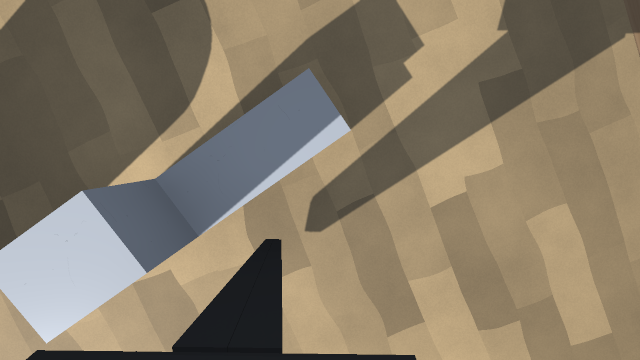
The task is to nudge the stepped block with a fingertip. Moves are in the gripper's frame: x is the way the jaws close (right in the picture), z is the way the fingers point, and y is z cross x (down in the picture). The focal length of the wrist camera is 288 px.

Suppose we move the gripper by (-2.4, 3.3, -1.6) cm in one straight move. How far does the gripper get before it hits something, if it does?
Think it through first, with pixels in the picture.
Path of the gripper's tip: (274, 253) to (214, 337)
Height above the table: 1.0 cm to 2.2 cm
Nothing is in the way.
Answer: All the way
